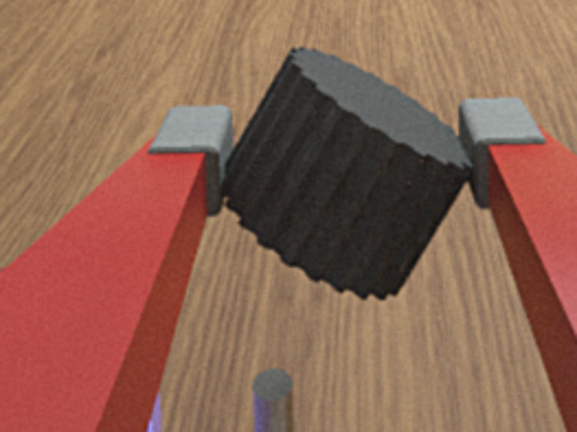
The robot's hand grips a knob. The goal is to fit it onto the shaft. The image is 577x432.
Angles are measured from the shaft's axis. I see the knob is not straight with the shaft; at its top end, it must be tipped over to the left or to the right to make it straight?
It must be tipped to the left.
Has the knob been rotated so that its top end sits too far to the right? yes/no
yes
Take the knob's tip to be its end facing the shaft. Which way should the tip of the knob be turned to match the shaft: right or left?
Right
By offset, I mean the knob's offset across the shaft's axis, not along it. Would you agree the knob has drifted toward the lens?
No
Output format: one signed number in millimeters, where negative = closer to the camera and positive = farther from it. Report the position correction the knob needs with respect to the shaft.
-8.9
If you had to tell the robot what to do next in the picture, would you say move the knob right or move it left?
I'd say move it left.
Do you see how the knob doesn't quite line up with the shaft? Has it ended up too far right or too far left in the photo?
It's ended up too far right.
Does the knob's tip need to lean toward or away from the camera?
It needs to lean away from the camera.
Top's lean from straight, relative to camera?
10° away from the camera.
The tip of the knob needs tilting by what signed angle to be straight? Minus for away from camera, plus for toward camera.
-10°
